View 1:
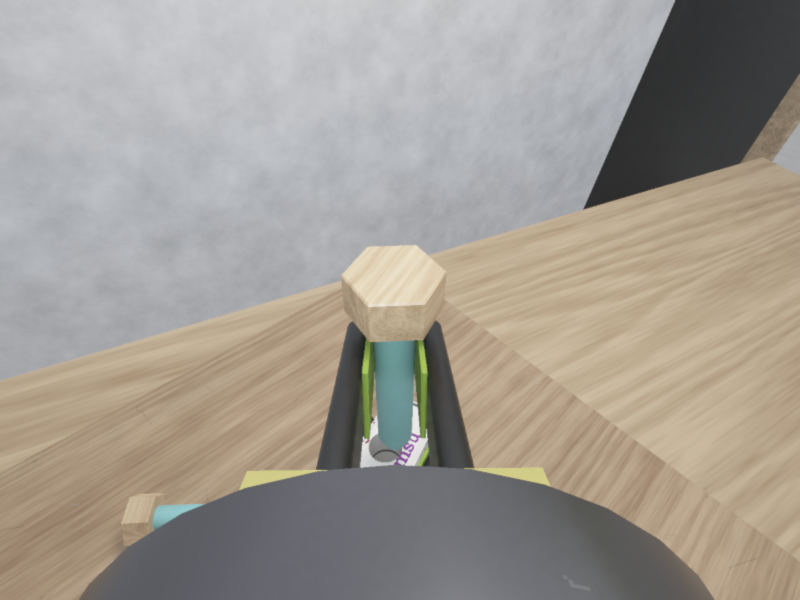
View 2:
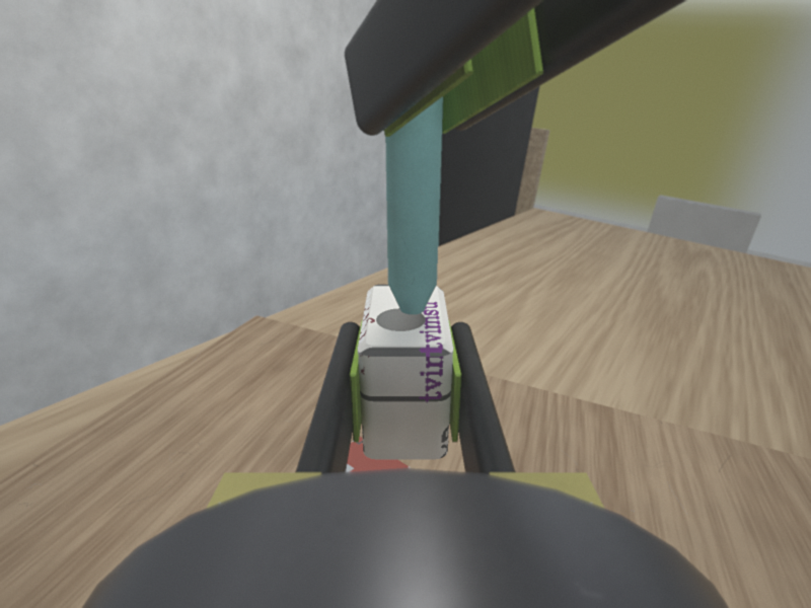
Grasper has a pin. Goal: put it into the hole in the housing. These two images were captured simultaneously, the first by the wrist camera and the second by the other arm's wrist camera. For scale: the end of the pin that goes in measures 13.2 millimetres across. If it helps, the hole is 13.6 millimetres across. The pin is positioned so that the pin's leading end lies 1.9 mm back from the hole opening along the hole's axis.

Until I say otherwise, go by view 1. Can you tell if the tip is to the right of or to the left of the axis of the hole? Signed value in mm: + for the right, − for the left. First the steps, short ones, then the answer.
Tip at [395, 442], hole at [385, 446]
Gap along the axis ≈ 1.9 mm
Pushed straight in, it lands at [395, 445]
Its miss has a component of 9.8 px to the right
Scale that way ≈ 2.49 px/mm
Offset = 9.8 / 2.49 = 3.9 mm
Answer: 3.9
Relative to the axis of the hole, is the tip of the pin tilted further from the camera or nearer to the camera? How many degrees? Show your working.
Tip at [395, 442]
50 mm back along its center line: [394, 362]
If it were straight, that would be at [394, 362]
The difference has a component of 0.0 px further from the camera
At about 2.39 px/mm, that's 0.0 / 2.39 = 0.0 mm
Its back end leans asin(0.0 / 50) = 0° that way
Answer: 0 deg
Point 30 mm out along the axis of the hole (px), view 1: [383, 403]
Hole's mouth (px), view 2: [400, 319]
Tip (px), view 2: [412, 309]
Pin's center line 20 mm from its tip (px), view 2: [412, 240]
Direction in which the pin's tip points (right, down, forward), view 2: [0.00, 0.90, 0.44]
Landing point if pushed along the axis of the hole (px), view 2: [412, 315]
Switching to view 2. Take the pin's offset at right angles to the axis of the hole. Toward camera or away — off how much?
2.4 mm away from the camera.
